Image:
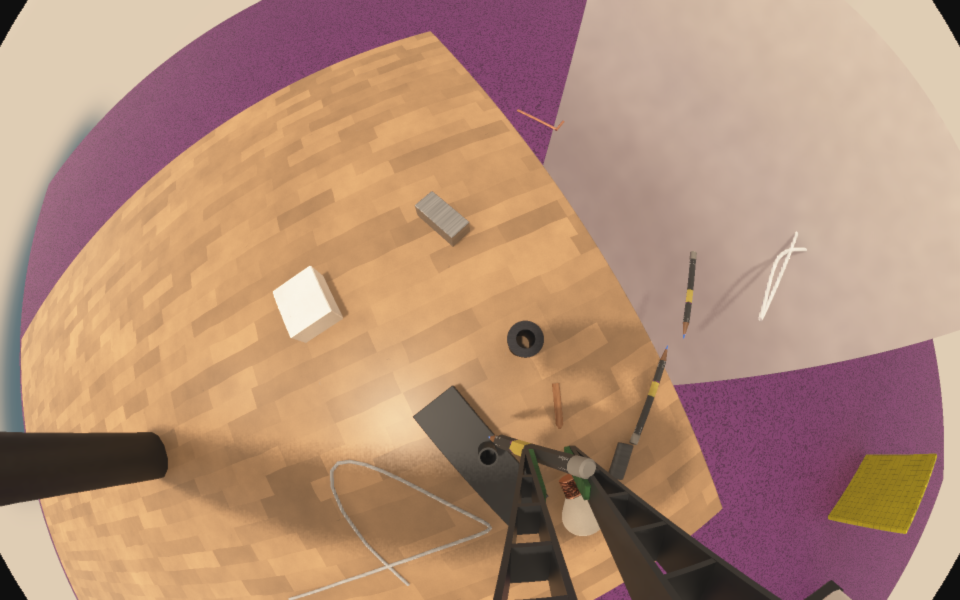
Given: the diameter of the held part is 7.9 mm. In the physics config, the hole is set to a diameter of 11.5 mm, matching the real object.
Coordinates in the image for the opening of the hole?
(488, 457)
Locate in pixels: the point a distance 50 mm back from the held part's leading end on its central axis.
(527, 450)
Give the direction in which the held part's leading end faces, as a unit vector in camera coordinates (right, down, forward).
[-0.35, 0.24, 0.91]
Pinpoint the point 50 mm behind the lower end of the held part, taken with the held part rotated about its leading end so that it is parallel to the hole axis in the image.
(492, 450)
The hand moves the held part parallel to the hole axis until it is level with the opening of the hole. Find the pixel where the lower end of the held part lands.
(487, 432)
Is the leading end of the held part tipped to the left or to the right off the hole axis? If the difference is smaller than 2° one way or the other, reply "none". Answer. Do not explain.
Left
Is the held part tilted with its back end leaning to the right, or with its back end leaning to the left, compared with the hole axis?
Right
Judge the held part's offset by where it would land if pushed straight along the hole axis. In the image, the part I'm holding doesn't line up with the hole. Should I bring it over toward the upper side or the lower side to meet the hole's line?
lower
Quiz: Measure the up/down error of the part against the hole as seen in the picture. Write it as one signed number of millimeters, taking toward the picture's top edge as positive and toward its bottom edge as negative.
+18 mm
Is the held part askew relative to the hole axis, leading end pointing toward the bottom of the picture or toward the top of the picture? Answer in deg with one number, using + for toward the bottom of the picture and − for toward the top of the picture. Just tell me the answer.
-1
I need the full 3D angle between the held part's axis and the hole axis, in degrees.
20°
